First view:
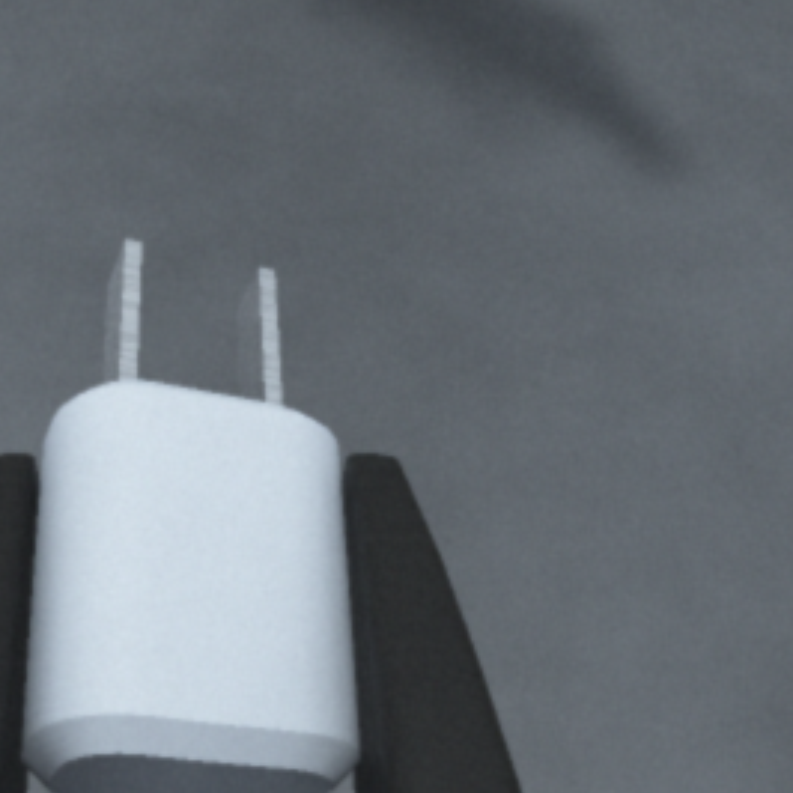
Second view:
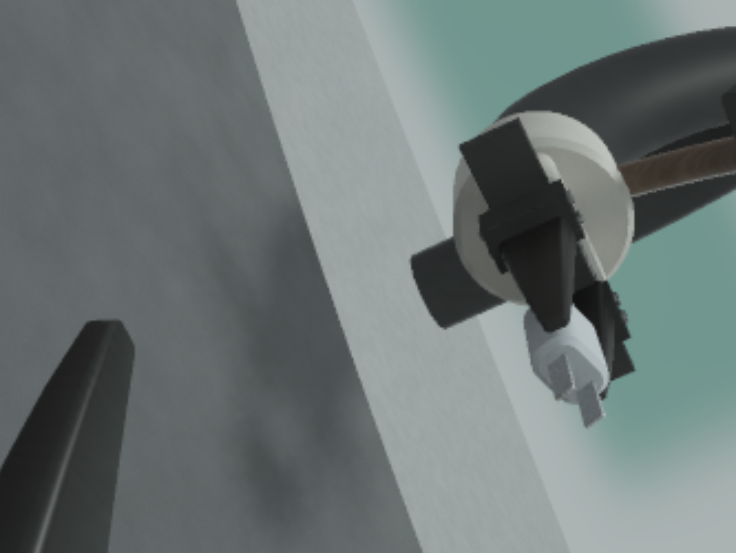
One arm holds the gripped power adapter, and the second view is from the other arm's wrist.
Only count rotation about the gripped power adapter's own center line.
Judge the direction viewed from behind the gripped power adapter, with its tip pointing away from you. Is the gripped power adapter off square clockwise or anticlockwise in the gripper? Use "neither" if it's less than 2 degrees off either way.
clockwise

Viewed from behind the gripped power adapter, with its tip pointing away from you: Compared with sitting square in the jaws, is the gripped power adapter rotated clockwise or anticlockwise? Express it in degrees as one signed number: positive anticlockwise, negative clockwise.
-17
